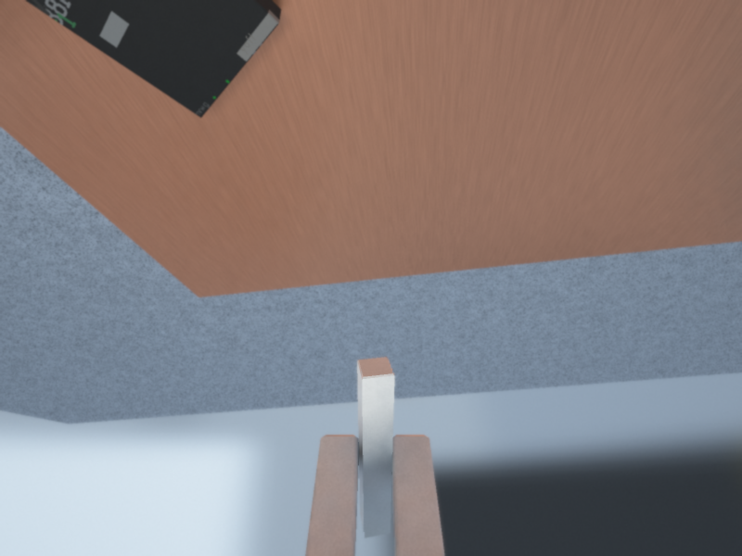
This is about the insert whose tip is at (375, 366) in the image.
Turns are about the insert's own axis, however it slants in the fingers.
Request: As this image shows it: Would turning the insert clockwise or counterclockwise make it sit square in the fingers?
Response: Clockwise

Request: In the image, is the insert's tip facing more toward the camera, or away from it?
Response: Toward

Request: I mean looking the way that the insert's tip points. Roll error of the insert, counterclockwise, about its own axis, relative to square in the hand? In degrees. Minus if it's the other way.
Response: -11
